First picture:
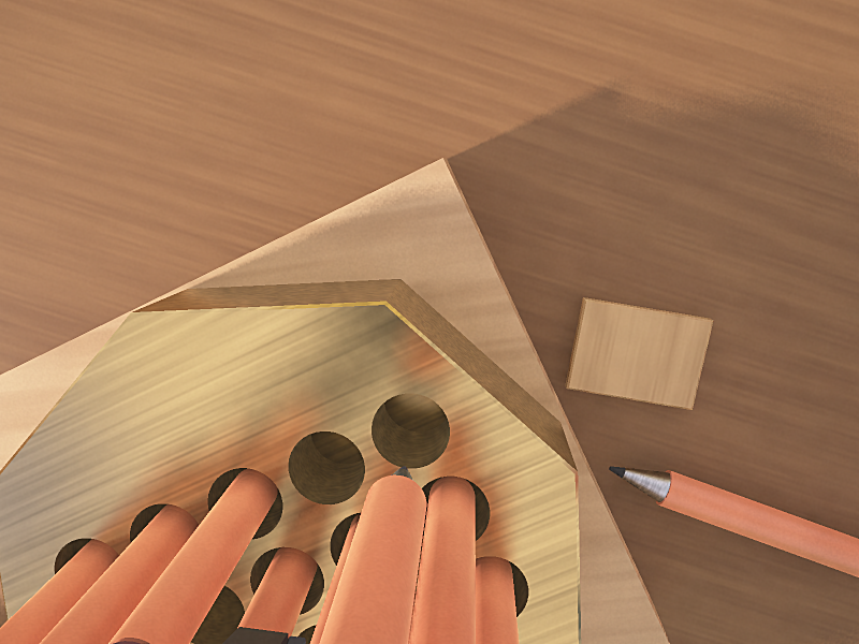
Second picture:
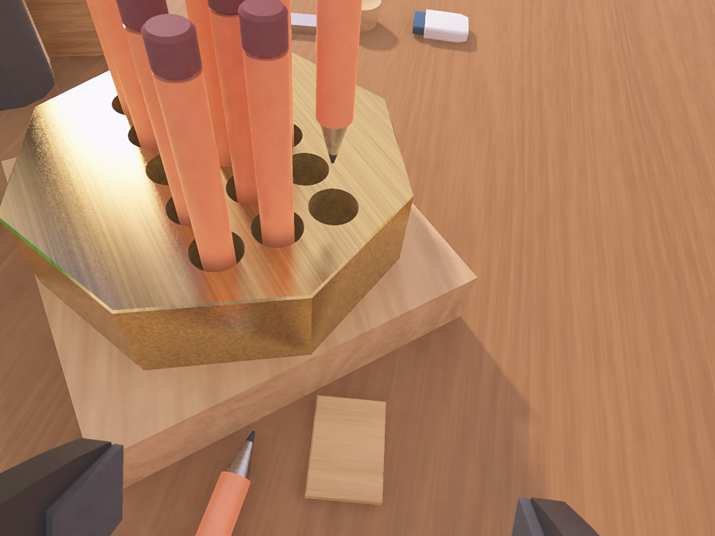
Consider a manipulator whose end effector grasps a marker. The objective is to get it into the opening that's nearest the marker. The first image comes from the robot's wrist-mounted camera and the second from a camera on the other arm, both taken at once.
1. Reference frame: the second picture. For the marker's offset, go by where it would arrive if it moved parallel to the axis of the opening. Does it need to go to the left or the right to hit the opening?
right
